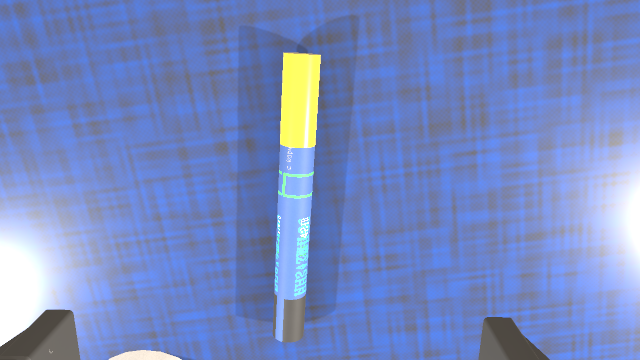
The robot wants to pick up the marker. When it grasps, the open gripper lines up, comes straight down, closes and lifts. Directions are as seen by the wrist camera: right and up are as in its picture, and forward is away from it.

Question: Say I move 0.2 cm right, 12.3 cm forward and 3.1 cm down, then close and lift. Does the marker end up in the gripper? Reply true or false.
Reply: true
